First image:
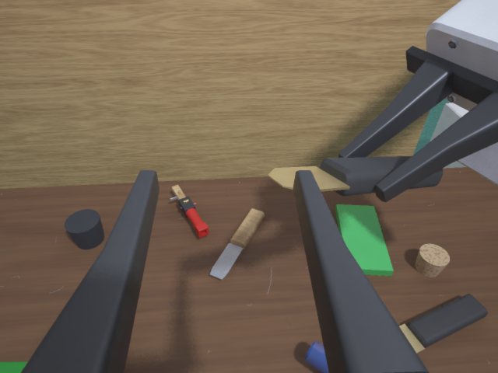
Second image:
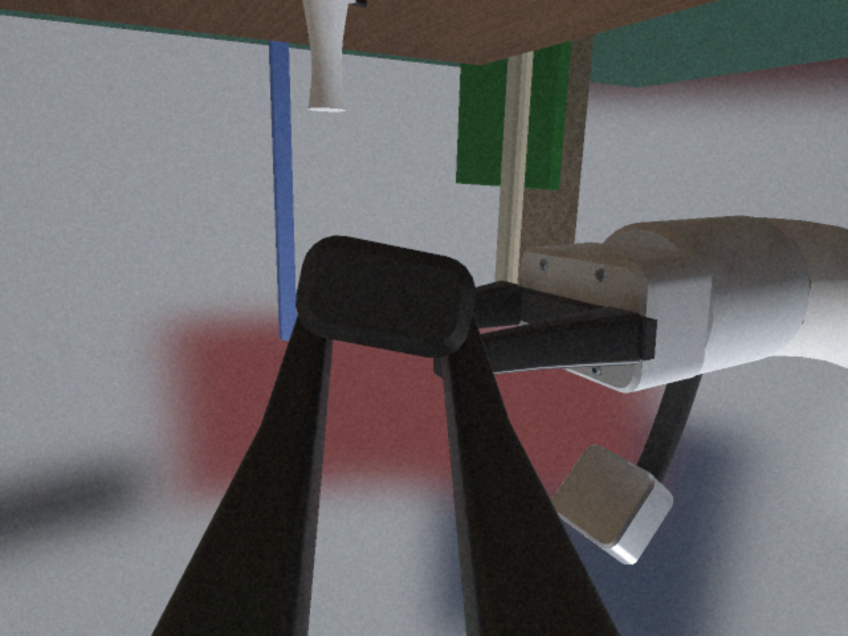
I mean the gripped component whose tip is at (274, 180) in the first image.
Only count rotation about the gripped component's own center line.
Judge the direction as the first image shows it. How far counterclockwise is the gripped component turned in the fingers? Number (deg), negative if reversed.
+11.1
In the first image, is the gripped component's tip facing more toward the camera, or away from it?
Toward
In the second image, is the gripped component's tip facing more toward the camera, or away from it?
Away
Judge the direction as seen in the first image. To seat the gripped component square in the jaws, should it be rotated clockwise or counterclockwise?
Clockwise
